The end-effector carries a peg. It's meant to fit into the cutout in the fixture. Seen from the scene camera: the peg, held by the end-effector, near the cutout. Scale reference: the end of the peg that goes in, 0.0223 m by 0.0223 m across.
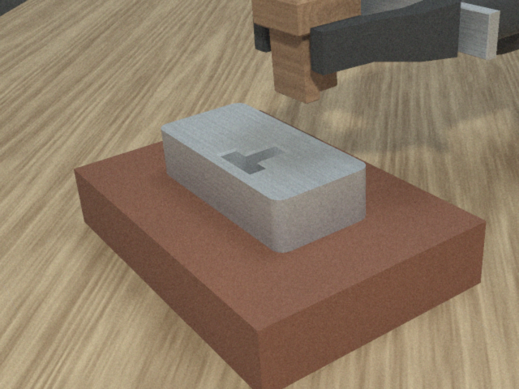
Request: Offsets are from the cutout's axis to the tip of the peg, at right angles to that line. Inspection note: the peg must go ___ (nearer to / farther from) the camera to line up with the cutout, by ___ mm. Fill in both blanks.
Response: Nearer to, 19.4 mm
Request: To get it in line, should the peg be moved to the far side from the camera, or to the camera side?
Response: To the camera side, 19.4 mm.
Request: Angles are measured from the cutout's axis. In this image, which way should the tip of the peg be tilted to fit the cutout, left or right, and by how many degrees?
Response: Left, 2 degrees
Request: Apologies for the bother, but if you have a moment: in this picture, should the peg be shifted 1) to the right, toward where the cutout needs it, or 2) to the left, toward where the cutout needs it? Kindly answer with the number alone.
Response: 2
